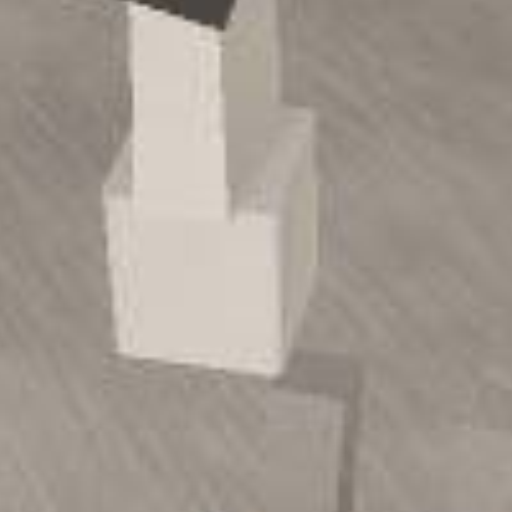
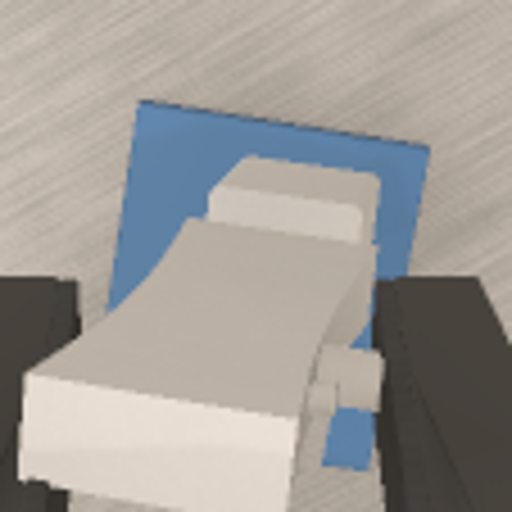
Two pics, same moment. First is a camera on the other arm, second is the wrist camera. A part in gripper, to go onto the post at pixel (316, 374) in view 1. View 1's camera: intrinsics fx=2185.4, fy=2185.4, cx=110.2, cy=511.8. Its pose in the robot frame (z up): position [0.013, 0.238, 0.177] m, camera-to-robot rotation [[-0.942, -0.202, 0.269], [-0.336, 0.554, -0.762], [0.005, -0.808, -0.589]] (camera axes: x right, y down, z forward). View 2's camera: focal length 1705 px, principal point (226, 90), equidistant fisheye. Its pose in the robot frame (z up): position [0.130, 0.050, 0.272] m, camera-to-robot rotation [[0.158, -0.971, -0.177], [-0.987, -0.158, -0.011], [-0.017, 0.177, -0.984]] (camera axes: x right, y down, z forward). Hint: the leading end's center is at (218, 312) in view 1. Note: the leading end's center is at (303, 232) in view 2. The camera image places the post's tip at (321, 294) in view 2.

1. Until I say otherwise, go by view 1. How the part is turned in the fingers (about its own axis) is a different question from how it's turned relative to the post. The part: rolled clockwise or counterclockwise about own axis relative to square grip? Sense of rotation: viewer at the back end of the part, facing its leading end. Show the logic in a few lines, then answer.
Across its leading end, its midline runs from (137, 302) to (300, 323)
Square in the fingers, that would run from (135, 308) to (302, 317)
So it's rolled about 6° clockwise
So: Clockwise
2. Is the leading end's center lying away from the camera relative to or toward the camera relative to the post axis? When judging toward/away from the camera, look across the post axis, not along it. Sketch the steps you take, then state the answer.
View 1: leading end at (218, 312), post at (316, 374)
View 2: leading end at (303, 232), post at (321, 294)
Let g be the gap along the axis, d the offset away from view 1's camera, and s the offset to the right in view 1
s ≈ -11.5 mm
In view 1 it looks 6.1 mm out along the axis: 0.85 g + 0.53 d + 0.01 s = 6.1
In view 2 it looks -1.4 mm across the axis (right is positive): 1.0 d - 0.04 s = -1.4
Solving: g = 8.5 mm, d = -1.9 mm
So: Toward
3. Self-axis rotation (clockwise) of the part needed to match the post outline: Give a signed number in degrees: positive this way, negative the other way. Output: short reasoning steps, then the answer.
Across its leading end, its midline runs from (137, 302) to (300, 323)
Matched to the post, that would run from (138, 299) to (299, 326)
So it's rolled about 3° counterclockwise
So: 3
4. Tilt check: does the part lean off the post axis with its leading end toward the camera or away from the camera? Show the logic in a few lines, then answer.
If it were straight, the part would be seen about 59° from end-on
It's seen about 50° from end-on
Its back end leans 59 - 50 = 9° toward the camera, so its leading end points away from the camera
So: Away
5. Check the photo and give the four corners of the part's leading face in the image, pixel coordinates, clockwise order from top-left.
(159, 250), (319, 271), (281, 379), (114, 356)
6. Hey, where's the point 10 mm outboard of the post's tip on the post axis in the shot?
(322, 298)
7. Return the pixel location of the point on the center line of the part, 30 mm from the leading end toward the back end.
(207, 88)
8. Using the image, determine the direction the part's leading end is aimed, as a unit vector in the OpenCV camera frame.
[0.07, 0.70, 0.71]
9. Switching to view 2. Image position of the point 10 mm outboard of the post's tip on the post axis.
(324, 315)
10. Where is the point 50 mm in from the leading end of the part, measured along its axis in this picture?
(236, 330)
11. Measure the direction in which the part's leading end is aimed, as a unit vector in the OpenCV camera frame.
[0.18, -0.13, 0.97]
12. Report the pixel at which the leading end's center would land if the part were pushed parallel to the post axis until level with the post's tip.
(301, 216)
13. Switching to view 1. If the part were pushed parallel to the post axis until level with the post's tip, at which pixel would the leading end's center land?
(215, 377)
